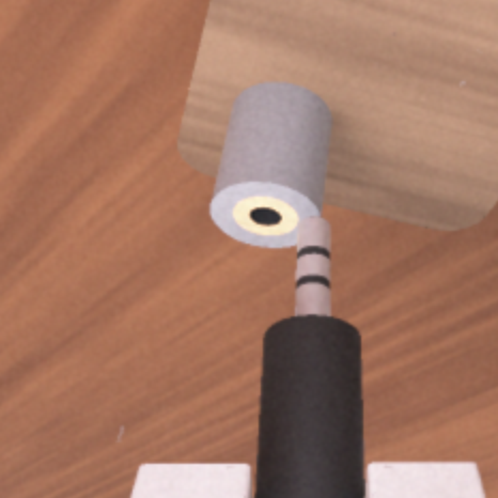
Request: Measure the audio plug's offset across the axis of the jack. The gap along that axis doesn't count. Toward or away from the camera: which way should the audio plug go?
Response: Away from the camera

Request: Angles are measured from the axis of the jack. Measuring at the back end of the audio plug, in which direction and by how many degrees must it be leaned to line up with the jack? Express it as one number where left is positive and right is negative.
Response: +5°

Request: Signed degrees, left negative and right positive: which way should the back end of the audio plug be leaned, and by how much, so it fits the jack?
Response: -5°

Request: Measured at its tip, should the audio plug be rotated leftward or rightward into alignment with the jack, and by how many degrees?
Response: Rightward, 5°

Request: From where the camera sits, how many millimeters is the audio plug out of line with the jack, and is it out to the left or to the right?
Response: 5.4 mm, to the right

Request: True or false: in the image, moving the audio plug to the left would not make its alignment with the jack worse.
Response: True

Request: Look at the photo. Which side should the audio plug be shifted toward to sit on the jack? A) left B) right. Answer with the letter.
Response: A
